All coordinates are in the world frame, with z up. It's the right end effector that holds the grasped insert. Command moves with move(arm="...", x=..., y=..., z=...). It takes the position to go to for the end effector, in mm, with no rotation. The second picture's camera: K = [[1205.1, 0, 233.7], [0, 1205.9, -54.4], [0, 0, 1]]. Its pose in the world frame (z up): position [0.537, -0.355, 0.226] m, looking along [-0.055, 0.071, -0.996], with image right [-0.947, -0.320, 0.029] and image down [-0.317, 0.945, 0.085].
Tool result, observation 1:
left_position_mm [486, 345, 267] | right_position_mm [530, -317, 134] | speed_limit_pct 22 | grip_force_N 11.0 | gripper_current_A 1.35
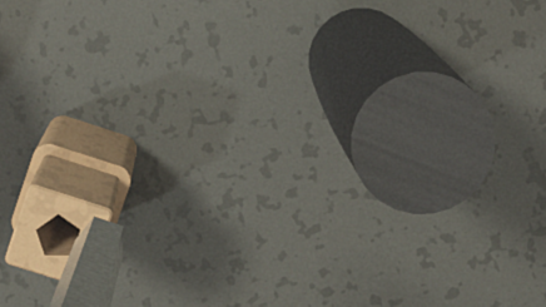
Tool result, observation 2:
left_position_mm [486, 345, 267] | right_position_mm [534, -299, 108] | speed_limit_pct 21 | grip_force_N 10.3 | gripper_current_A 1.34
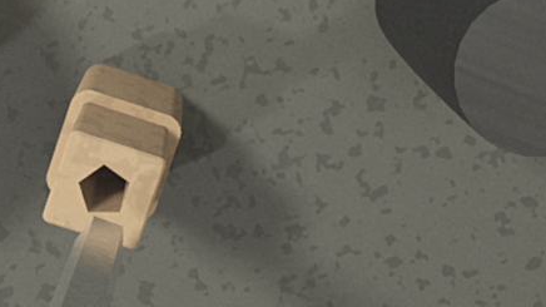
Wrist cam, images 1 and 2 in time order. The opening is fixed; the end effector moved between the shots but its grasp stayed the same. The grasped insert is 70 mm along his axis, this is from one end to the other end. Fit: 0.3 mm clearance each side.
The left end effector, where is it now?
[486, 345, 267]
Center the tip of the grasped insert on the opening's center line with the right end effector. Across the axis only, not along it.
move(arm="right", x=536, y=-303, z=108)
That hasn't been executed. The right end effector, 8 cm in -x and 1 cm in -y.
move(arm="right", x=454, y=-309, z=108)
